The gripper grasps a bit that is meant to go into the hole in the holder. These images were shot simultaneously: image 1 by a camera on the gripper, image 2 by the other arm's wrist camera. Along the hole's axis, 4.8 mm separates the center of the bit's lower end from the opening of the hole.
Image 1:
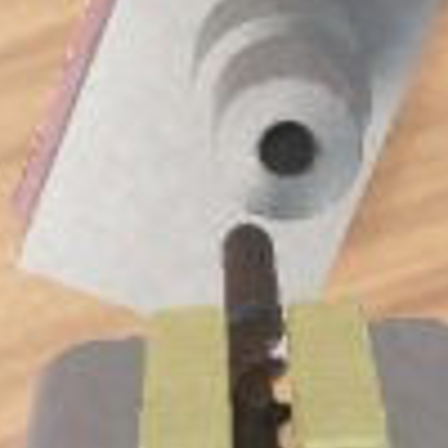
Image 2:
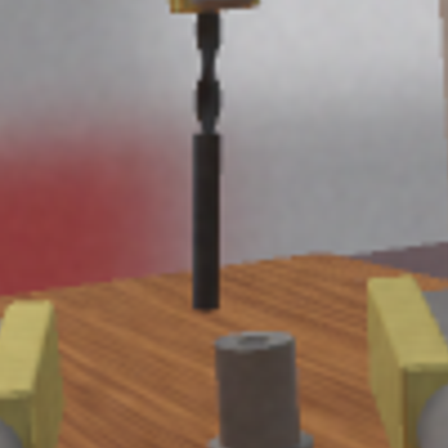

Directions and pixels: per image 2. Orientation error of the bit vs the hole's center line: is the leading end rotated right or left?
left

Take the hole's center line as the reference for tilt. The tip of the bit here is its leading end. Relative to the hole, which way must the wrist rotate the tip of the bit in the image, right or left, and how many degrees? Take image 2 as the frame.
Right, 5 degrees

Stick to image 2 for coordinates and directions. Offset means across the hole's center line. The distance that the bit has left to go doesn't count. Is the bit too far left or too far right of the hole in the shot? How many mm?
Left, 8 mm

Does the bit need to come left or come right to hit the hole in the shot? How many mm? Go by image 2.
Right, 8 mm

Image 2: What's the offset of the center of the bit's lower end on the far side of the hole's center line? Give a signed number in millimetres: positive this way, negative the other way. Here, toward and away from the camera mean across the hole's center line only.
3

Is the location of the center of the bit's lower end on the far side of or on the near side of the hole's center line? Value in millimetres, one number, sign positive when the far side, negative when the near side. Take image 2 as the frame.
3
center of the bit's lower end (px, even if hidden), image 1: [247, 246]
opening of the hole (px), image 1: [287, 150]
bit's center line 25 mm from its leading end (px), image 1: [253, 314]
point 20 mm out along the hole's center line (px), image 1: [296, 212]
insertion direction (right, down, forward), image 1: [0.03, -0.30, 0.95]
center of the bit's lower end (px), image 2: [205, 310]
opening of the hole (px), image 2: [254, 339]
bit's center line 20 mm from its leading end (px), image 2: [206, 192]
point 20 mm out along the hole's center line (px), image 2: [246, 220]
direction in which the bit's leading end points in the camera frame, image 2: [-0.01, 0.99, 0.15]
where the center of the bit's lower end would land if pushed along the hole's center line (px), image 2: [206, 338]
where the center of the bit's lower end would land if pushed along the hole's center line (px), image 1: [246, 231]

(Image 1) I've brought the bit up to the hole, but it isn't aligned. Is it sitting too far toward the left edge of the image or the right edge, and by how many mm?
The left edge, 4 mm

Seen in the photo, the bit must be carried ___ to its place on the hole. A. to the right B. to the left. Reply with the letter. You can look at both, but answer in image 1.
A
